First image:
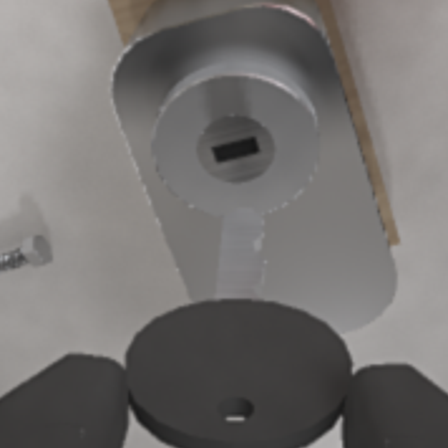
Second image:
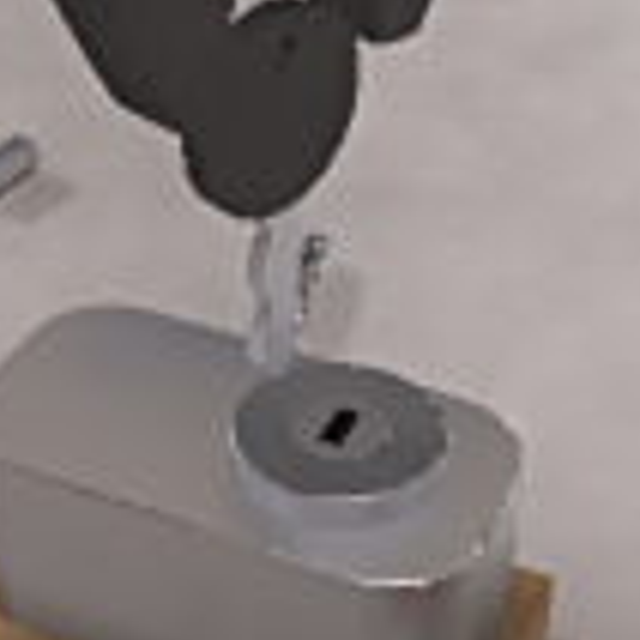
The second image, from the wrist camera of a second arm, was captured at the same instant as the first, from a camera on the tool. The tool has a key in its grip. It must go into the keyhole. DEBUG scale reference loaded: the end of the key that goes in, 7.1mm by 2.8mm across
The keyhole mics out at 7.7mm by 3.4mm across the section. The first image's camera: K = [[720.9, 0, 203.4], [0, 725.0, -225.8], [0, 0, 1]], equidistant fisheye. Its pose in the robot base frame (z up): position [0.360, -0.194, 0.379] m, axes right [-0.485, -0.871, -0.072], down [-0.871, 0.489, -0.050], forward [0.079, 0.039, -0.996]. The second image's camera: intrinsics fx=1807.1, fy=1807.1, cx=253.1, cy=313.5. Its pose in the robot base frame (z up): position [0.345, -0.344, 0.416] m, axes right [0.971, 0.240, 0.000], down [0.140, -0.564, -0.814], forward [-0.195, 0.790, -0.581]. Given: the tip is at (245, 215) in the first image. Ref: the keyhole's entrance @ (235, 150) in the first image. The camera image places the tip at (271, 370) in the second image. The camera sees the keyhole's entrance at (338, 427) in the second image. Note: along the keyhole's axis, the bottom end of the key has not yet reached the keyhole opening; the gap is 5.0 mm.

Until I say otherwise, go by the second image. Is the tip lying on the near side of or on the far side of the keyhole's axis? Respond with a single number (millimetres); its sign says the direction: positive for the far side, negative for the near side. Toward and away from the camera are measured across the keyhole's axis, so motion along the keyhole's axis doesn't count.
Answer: 5.3
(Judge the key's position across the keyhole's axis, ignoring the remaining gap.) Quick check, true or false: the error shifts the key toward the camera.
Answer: False
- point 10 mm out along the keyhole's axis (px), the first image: (233, 178)
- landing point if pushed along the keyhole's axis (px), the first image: (246, 201)
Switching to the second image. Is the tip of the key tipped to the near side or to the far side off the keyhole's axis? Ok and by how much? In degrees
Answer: 0°
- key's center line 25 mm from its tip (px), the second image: (272, 208)
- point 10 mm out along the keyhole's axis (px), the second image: (341, 365)
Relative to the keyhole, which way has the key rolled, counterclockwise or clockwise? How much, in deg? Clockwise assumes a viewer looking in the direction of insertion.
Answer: 18° clockwise
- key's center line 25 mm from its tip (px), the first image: (241, 306)
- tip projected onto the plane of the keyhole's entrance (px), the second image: (271, 400)
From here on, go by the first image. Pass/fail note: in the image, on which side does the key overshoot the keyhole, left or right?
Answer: Right
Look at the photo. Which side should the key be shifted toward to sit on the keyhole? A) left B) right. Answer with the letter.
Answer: A
